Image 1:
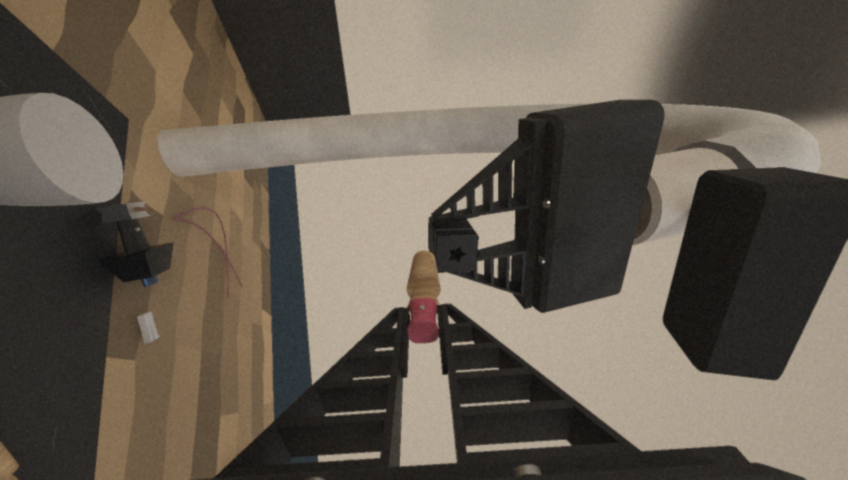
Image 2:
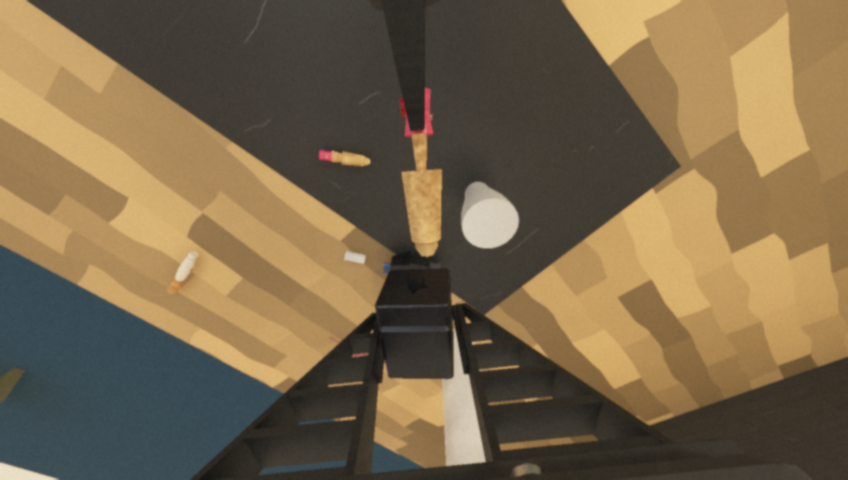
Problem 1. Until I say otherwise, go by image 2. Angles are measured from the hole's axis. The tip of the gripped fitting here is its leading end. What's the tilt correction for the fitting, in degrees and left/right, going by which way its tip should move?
2° right
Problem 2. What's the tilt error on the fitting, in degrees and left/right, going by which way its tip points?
2° left
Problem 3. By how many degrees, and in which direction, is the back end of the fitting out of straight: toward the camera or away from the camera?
7°, away from the camera
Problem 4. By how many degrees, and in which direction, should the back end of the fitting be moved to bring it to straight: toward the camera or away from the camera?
7°, toward the camera
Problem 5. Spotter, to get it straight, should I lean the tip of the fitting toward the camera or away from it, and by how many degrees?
Away from the camera, 7°
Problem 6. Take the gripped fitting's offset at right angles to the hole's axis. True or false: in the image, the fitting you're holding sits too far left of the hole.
False
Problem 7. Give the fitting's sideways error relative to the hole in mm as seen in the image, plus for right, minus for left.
+5 mm
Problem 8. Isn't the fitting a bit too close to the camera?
No
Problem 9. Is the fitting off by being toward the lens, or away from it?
Away from the lens, 16 mm.
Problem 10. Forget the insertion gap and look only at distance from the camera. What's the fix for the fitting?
Move it toward the camera.
